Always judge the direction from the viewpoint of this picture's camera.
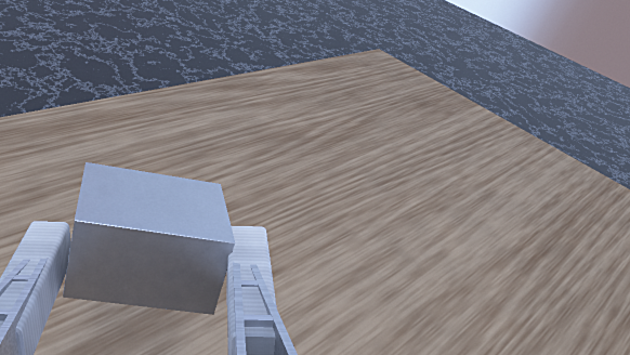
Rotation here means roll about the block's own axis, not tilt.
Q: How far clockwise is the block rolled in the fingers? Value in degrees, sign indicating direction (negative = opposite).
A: 12
